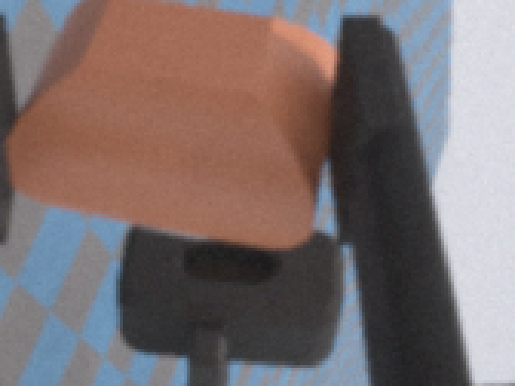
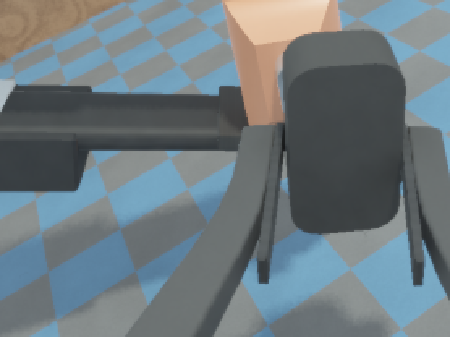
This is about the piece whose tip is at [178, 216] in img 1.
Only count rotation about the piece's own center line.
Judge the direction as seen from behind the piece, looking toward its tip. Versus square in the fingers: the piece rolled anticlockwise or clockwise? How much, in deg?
13° clockwise

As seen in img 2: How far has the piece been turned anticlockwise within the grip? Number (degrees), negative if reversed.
13

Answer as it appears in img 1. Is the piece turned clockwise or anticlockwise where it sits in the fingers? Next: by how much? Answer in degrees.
13° clockwise

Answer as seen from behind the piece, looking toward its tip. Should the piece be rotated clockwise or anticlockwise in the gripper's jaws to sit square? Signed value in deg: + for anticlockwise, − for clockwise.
13
